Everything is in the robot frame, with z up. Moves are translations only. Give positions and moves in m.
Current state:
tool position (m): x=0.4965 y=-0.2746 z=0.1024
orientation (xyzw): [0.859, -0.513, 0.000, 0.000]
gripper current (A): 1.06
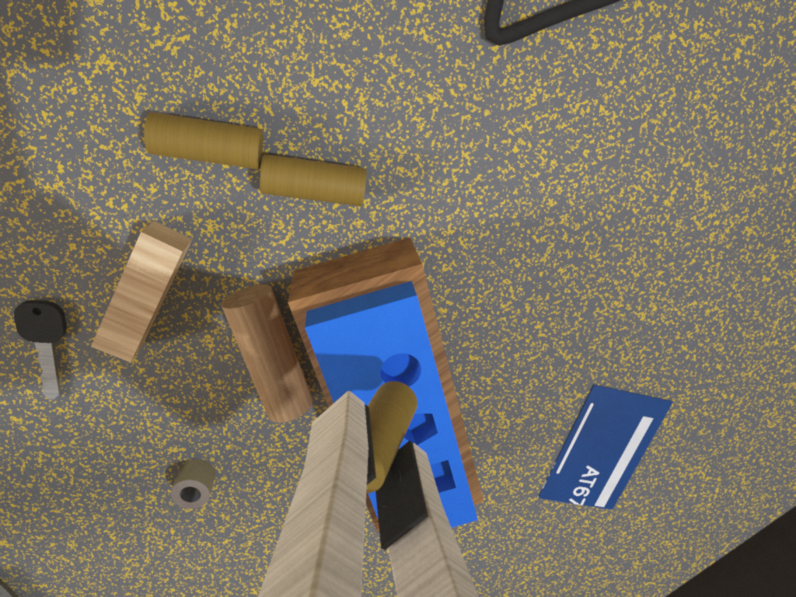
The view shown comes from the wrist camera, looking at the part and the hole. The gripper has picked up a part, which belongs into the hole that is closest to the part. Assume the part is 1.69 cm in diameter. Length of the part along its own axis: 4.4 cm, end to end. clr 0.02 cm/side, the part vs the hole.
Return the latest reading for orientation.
[0.859, -0.513, 0.000, 0.000]

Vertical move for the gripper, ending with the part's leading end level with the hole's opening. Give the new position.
x=0.4965 y=-0.2746 z=0.0811

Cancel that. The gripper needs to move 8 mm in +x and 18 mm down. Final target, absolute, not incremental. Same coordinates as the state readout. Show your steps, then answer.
Now at x=0.4965 y=-0.2746 z=0.1024
Move by x=0.0080 y=0.0000 z=-0.0180
x: 0.4965 + 0.0080 = 0.5045
y: -0.2746 + 0.0000 = -0.2746
z: 0.1024 - 0.0180 = 0.0844
Answer: x=0.5045 y=-0.2746 z=0.0844
